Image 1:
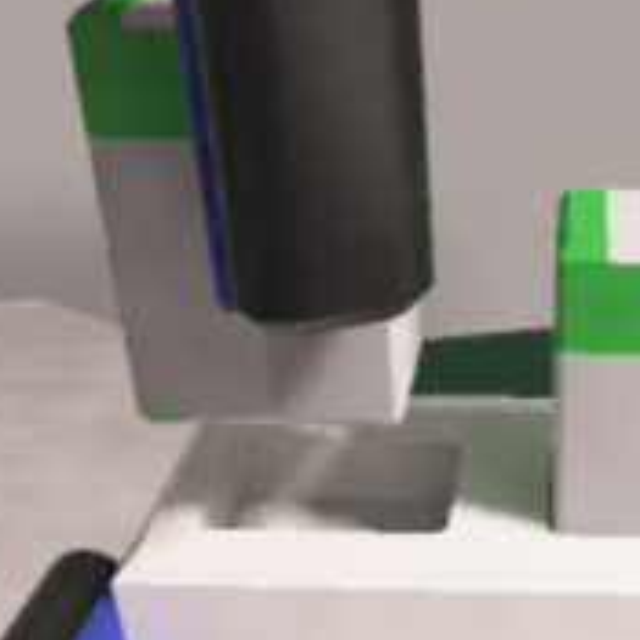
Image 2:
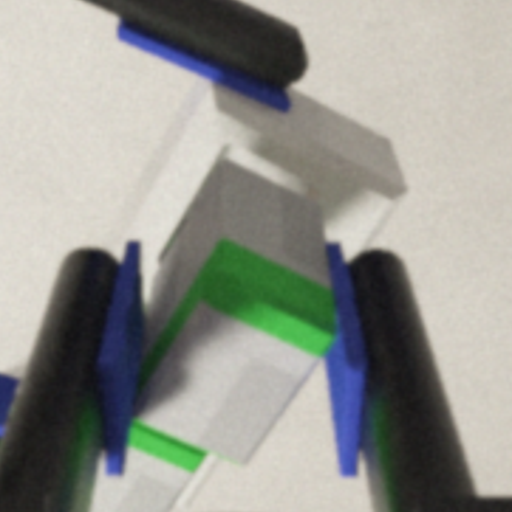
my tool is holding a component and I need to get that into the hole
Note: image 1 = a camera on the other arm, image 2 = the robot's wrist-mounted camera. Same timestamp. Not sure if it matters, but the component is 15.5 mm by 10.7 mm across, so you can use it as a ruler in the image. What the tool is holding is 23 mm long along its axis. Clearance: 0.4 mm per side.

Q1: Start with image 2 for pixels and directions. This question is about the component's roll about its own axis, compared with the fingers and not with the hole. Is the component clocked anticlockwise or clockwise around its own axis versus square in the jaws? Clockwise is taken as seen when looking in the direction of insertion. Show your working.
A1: Across its leading end, its midline runs from [192, 220] to [277, 261]
Square in the fingers, that would run from [186, 240] to [283, 241]
So it's rolled about 28° clockwise
So: Clockwise
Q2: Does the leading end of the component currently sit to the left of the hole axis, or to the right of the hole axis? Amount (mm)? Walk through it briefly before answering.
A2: Leading end at [235, 241], hole at [236, 227]
Gap along the axis ≈ 7.6 mm
Pushed straight in, it lands at [235, 207]
Its miss has a component of 1.4 px to the left
Scale that way ≈ 9.55 px/mm
Offset = 1.4 / 9.55 = 0.1 mm
So: Left, 0.1 mm
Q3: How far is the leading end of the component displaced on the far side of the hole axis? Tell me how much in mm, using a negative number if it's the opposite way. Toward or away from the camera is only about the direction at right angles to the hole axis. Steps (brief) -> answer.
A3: Image 2: leading end at [235, 241], hole at [236, 227]
Image 1: leading end at [287, 387], hole at [332, 484]
Let g be the gap along the axis, d the offset away from image 2's camera, and s the offset to the right in image 2
s ≈ -0.2 mm
In image 2 it looks 1.4 mm out along the axis: 0.45 g + 0.89 d = 1.4
In image 1 it looks 6.1 mm out along the axis: 0.86 g + 0.14 d + 0.49 s = 6.1
Solving: g = 7.6 mm, d = -2.3 mm
So: -2.3
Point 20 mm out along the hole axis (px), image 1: [301, 183]
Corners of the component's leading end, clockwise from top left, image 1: [192, 352], [411, 356], [392, 427], [151, 422]
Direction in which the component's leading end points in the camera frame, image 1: [0.00, 0.83, 0.55]
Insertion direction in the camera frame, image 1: [0.00, 0.83, 0.55]
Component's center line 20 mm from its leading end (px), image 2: [233, 357]
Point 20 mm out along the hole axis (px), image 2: [236, 329]
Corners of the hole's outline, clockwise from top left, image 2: [225, 140], [323, 190], [246, 307], [153, 263]
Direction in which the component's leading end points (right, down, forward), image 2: [0.00, -0.44, 0.90]
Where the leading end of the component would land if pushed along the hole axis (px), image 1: [299, 493]
